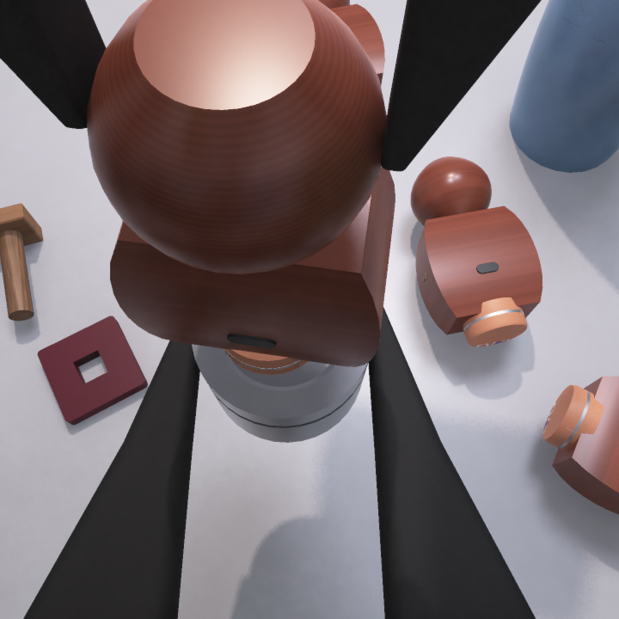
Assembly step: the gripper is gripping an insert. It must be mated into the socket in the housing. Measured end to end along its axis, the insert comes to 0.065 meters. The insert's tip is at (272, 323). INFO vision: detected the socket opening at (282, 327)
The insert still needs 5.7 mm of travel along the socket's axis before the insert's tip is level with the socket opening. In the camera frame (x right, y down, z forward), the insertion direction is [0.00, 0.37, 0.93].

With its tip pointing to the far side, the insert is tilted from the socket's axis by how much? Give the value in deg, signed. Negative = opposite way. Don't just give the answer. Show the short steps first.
Tip at (272, 323)
50 mm back along its center line: (243, 151)
If it were straight, that would be at (243, 151)
The difference has a component of 0.0 px to the near side
At about 8.24 px/mm, that's 0.0 / 8.24 = 0.0 mm
Its tail end leans asin(0.0 / 50) = 0° that way
Answer: 0
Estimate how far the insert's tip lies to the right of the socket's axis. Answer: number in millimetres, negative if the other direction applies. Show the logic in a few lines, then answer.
Tip at (272, 323), socket at (282, 327)
Gap along the axis ≈ 5.7 mm
Pushed straight in, it lands at (273, 333)
Its miss has a component of 9.6 px left
Scale that way ≈ 5.39 px/mm
Offset = 9.6 / 5.39 = 1.8 mm
Answer: -1.8
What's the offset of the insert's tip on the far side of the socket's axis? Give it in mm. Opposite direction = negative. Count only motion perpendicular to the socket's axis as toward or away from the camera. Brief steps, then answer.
Tip at (272, 323), socket at (282, 327)
Gap along the axis ≈ 5.7 mm
Pushed straight in, it lands at (273, 333)
Its miss has a component of 4.9 px to the near side
Scale that way ≈ 5.07 px/mm
Offset = 4.9 / 5.07 = 1.0 mm
Answer: -1.0
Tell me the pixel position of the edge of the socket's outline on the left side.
(223, 336)
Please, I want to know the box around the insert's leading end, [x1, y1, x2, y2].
[219, 275, 324, 373]
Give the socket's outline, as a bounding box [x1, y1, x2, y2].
[223, 273, 342, 385]
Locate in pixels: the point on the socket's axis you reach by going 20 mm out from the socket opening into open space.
(277, 283)
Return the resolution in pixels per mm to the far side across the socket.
5.1
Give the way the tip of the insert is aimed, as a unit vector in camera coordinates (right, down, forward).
[0.00, 0.37, 0.93]
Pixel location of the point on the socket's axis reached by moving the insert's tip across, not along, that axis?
(281, 316)
